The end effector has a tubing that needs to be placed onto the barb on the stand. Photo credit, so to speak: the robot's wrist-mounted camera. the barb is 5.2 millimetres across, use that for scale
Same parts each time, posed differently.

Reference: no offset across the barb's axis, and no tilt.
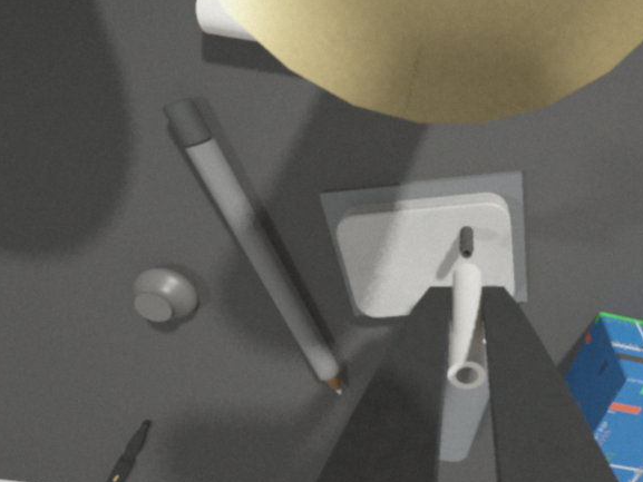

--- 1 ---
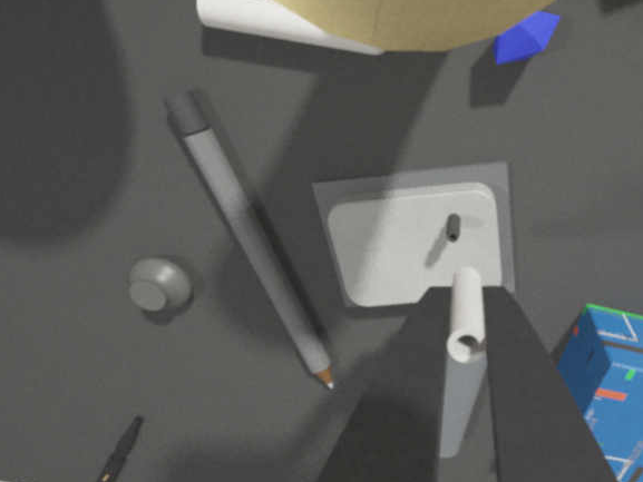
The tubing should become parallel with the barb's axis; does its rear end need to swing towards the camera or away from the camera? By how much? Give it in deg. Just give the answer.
10.4° away
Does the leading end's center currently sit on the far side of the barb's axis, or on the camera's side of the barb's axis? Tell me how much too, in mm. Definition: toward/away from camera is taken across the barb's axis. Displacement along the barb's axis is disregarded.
5.1 mm to the far side
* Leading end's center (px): [466, 279]
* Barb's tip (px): [452, 237]

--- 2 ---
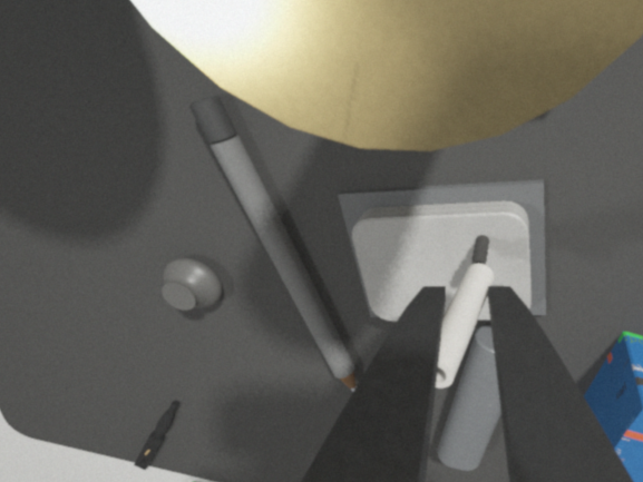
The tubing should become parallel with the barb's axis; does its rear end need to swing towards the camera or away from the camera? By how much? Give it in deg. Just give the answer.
1.9° towards
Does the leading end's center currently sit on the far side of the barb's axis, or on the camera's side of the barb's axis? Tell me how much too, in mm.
0.6 mm to the camera's side
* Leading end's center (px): [480, 275]
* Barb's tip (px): [478, 264]

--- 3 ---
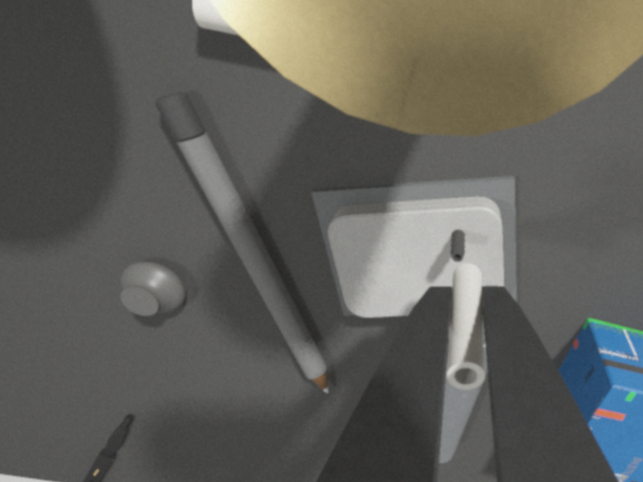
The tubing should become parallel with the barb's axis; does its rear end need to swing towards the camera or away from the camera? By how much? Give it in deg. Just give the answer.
0.3° towards
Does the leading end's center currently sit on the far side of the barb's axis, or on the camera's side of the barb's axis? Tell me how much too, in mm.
1.4 mm to the camera's side
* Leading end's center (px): [467, 275]
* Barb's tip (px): [457, 257]

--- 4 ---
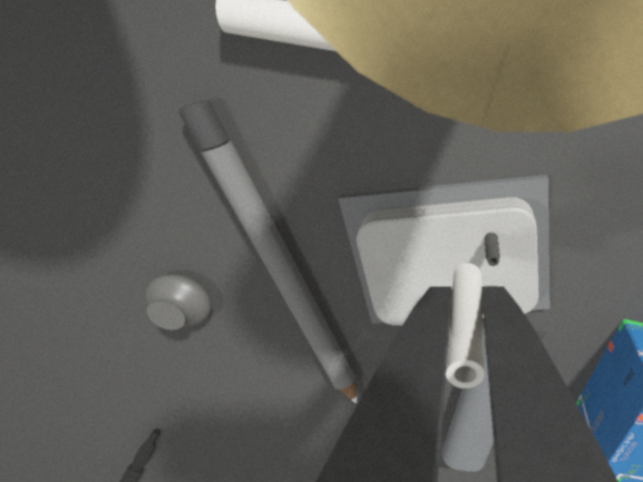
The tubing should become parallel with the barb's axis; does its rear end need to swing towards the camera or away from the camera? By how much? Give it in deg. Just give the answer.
0.6° away
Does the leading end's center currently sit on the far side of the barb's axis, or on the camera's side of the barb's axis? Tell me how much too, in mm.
0.3 mm to the far side
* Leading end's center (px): [467, 275]
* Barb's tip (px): [493, 261]

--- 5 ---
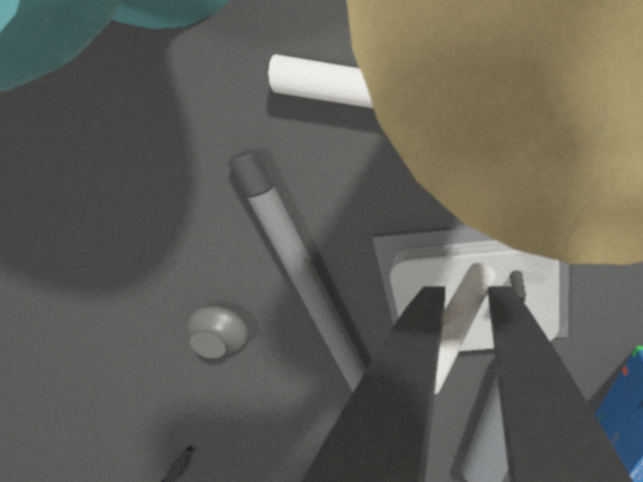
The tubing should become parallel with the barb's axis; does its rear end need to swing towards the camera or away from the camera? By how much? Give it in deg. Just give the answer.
5.0° towards
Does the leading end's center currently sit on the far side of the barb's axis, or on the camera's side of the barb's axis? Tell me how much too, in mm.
19.5 mm to the camera's side
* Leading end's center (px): [481, 273]
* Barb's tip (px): [520, 300]

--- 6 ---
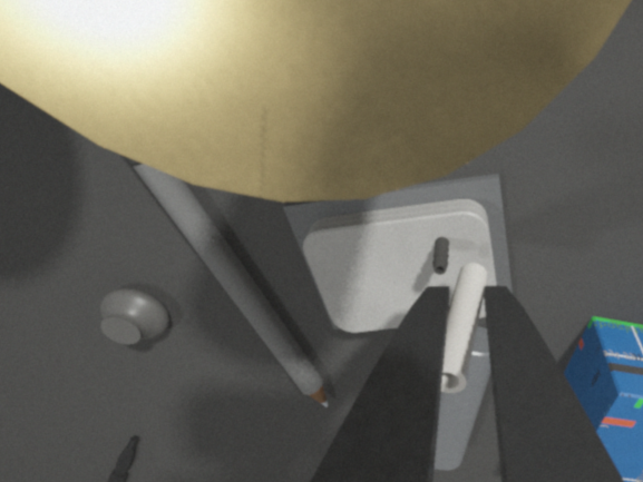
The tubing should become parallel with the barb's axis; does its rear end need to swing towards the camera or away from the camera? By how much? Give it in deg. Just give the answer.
0.6° towards
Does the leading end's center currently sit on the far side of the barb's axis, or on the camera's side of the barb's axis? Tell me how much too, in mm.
0.9 mm to the far side
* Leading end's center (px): [473, 274]
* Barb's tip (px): [440, 269]
